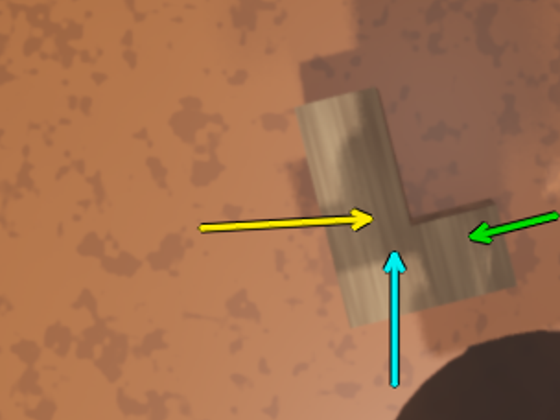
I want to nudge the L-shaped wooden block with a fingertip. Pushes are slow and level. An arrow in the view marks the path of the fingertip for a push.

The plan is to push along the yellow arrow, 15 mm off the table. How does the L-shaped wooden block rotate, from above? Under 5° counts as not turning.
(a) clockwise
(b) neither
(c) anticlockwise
b
